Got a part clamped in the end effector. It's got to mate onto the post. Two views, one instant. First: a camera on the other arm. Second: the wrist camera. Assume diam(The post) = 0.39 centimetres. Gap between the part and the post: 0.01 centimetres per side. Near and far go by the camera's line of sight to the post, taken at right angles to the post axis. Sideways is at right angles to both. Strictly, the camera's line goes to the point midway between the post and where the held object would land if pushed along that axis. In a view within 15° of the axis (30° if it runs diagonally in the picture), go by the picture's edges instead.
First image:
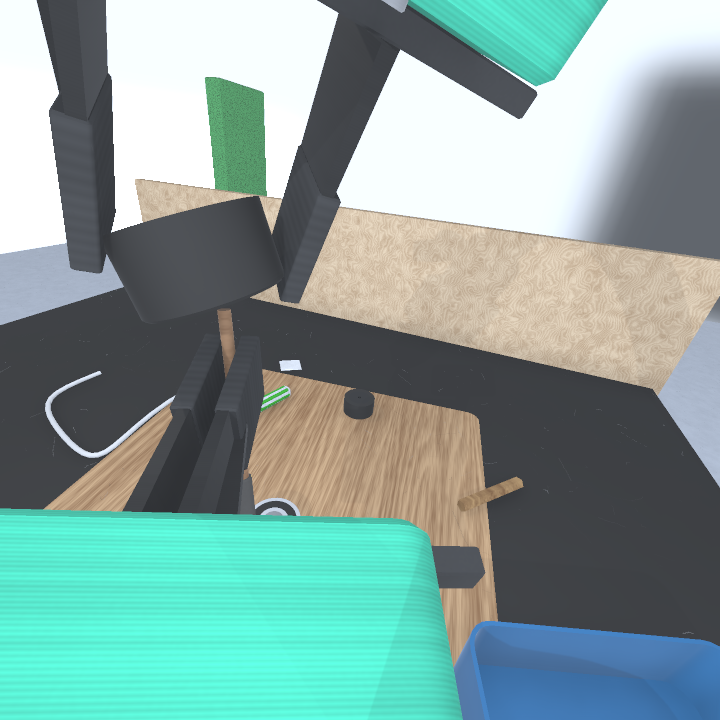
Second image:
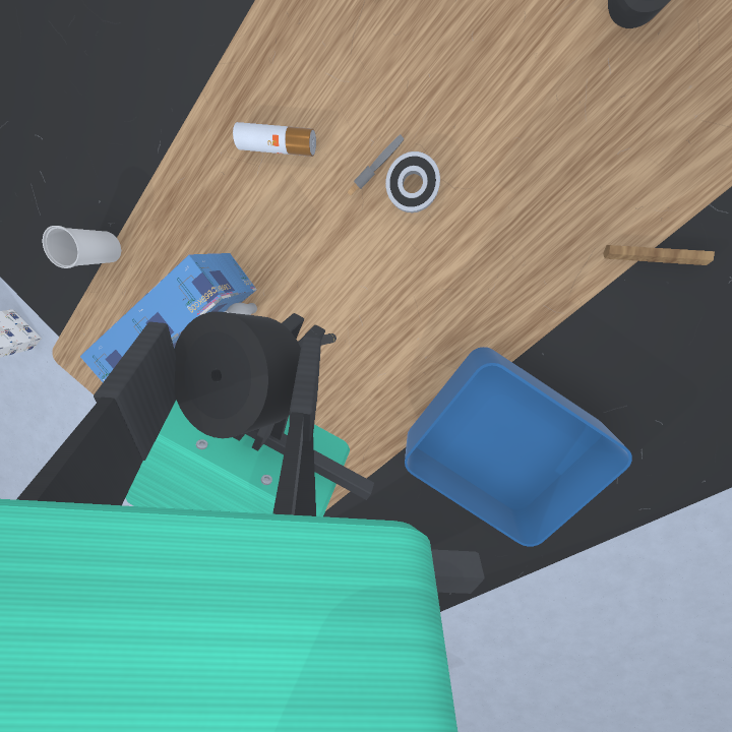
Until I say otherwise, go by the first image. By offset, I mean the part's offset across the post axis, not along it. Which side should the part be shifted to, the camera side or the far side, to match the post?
The far side, 7.8 mm.
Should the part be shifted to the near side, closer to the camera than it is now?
No
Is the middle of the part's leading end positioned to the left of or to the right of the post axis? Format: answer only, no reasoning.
Left
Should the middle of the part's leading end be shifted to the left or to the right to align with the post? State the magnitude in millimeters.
Right, 1.4 mm
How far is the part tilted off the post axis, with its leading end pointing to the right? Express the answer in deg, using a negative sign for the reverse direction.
+16
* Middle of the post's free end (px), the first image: (224, 309)
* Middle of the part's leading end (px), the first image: (217, 296)
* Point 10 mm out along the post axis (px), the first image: (220, 275)
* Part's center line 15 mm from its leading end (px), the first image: (193, 241)
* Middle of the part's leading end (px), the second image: (260, 371)
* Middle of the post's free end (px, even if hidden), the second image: (273, 349)
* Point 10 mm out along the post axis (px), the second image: (262, 351)
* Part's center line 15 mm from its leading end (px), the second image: (230, 374)
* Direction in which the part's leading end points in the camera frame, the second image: [0.40, -0.06, 0.91]
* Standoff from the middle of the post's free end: 5.2 mm
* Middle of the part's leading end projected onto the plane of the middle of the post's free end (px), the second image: (266, 369)
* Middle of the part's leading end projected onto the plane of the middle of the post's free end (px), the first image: (219, 315)
